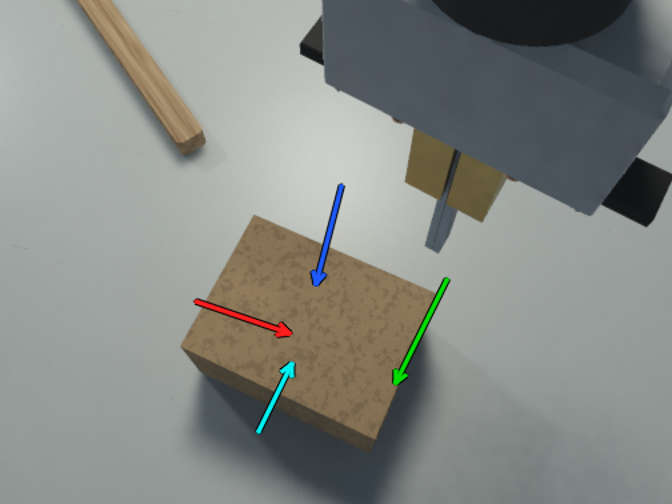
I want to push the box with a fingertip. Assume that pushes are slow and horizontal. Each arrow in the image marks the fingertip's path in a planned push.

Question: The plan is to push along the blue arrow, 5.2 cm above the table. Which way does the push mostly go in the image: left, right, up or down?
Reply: down

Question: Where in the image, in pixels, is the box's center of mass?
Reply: (312, 334)

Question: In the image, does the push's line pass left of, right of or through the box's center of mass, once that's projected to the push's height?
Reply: Through it

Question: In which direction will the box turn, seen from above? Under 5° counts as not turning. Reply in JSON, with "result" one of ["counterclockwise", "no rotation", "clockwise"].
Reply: {"result": "no rotation"}
